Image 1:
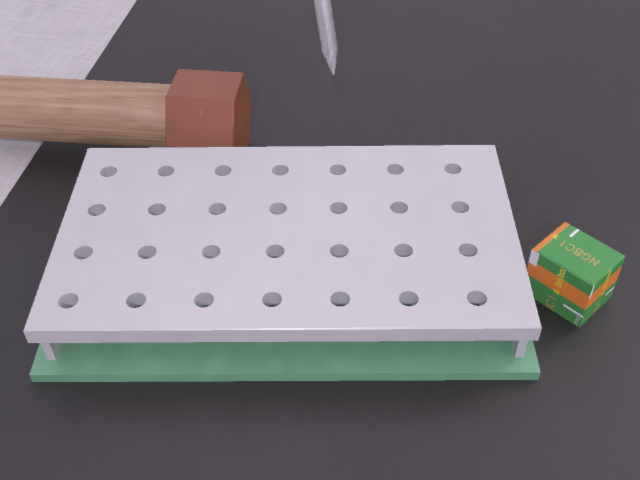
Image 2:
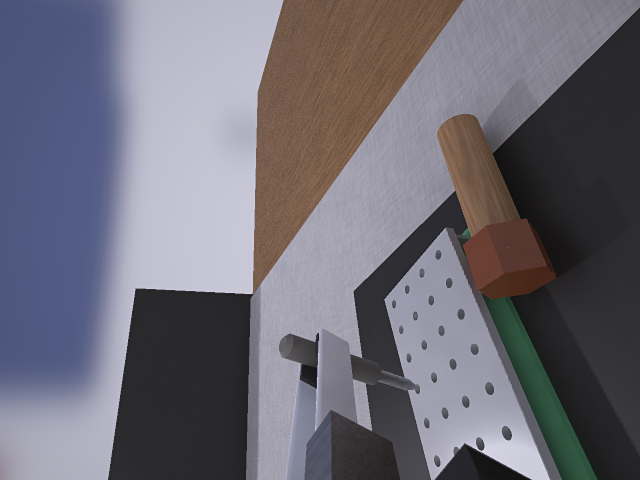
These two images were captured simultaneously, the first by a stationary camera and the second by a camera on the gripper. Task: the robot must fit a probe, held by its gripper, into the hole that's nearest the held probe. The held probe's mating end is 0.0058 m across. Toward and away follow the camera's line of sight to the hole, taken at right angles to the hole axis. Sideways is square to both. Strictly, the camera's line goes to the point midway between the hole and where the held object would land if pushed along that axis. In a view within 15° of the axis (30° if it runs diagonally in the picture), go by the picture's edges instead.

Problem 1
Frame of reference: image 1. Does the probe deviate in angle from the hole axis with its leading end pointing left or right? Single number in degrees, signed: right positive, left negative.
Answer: 9
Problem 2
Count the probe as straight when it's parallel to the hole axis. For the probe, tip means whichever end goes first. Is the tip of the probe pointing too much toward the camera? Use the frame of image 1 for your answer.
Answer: Yes
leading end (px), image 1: [333, 74]
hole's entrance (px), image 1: [337, 169]
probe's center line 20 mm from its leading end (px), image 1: [324, 18]
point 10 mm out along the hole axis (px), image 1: [337, 149]
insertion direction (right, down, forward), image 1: [0.01, 0.72, 0.70]
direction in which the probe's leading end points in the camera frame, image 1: [0.16, 0.88, 0.44]
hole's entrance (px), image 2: [489, 388]
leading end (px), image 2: [418, 388]
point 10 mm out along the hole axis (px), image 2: [474, 389]
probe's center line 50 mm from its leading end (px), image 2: [343, 364]
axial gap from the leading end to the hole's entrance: 44.8 mm
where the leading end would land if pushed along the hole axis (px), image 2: [487, 386]
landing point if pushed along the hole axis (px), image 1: [333, 171]
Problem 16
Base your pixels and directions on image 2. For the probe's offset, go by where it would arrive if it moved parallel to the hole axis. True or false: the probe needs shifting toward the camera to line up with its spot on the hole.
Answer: True
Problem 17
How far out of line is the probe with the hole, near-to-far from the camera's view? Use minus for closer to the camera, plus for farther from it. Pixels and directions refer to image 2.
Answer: +1.3 mm
